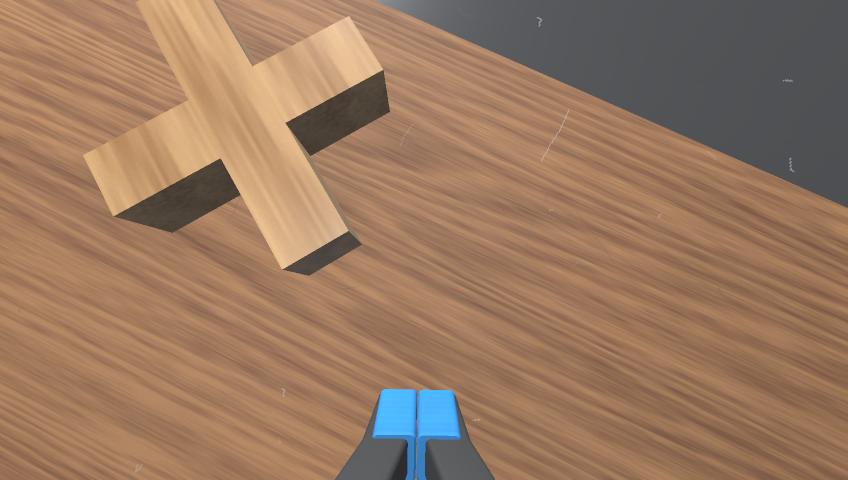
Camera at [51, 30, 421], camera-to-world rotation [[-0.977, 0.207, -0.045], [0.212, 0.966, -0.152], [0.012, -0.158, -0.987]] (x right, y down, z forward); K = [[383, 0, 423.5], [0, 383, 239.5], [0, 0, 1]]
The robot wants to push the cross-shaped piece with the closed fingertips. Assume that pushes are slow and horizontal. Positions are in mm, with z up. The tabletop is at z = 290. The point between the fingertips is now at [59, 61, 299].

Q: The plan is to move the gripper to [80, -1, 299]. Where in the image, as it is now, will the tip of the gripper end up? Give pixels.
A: [311, 227]

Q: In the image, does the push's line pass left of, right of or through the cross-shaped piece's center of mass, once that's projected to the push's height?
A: Through it

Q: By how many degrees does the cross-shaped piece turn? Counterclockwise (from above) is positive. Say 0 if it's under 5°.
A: 0
